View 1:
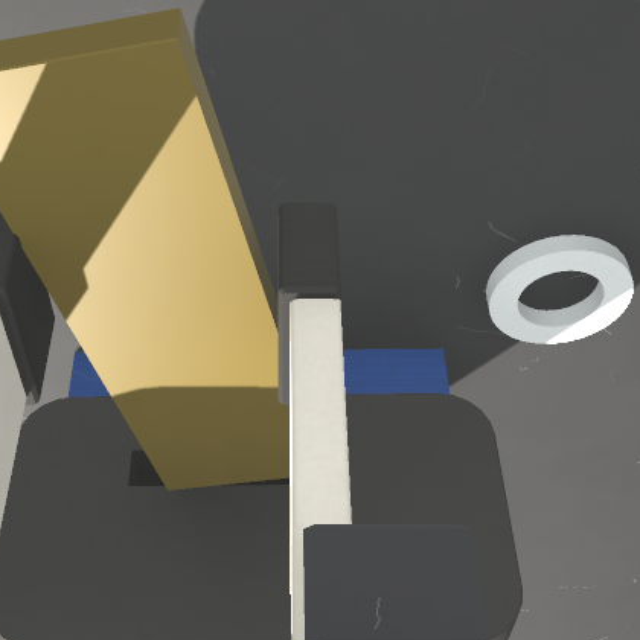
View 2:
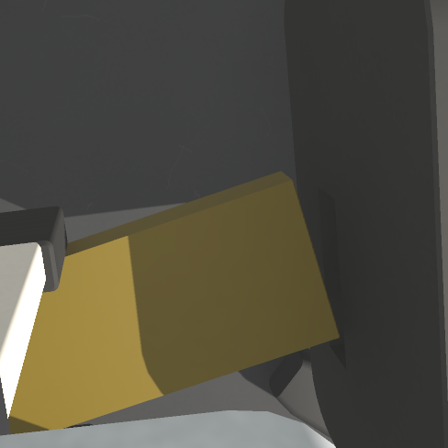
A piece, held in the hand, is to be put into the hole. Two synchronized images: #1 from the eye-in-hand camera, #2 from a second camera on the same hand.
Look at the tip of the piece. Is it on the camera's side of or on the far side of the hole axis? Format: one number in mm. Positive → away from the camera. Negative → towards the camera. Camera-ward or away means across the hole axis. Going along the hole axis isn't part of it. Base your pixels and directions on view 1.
-3.2
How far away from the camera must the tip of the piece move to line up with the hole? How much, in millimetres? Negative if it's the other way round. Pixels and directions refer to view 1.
+3.2
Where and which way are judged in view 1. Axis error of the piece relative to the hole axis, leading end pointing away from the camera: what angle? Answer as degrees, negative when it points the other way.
+1
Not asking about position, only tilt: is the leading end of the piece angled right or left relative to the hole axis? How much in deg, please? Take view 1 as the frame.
Right, 12°
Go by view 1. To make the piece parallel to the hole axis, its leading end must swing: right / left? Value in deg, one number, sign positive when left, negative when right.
+12
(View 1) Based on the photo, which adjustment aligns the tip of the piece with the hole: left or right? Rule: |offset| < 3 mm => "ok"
Left
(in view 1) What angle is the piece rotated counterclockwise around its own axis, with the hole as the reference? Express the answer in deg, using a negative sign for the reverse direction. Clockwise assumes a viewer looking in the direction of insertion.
-1
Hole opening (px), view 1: [213, 467]
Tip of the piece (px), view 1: [246, 468]
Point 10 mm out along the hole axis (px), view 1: [210, 434]
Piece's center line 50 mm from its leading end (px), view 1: [157, 274]
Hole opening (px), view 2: [331, 277]
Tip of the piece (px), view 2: [311, 253]
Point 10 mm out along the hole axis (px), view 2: [269, 284]
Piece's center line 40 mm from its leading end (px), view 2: [65, 335]
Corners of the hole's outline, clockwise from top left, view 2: [317, 186], [334, 199], [346, 370], [329, 345]
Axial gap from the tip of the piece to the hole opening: 3.9 mm
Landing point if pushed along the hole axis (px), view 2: [336, 250]
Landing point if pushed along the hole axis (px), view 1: [247, 481]
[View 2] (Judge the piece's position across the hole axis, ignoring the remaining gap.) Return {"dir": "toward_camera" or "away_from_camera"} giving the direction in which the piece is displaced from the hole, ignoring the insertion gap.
{"dir": "toward_camera"}
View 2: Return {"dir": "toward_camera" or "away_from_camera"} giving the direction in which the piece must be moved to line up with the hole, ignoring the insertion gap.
{"dir": "away_from_camera"}
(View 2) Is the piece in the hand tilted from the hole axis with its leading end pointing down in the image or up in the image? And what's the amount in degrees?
Up, 11°
